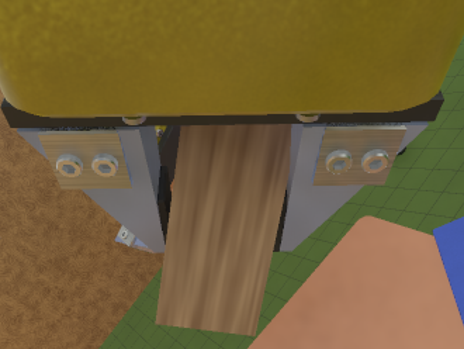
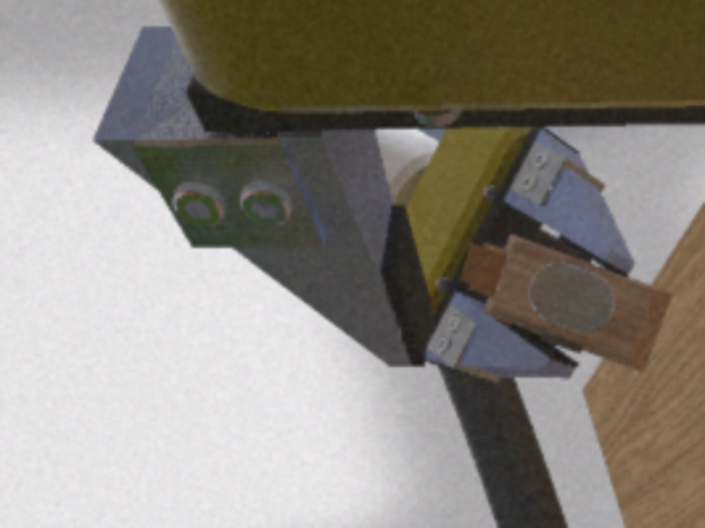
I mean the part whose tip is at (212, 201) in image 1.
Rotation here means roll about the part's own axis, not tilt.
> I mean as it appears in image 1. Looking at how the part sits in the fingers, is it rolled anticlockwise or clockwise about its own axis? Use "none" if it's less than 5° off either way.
Clockwise
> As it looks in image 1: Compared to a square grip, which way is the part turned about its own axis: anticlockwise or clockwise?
Clockwise
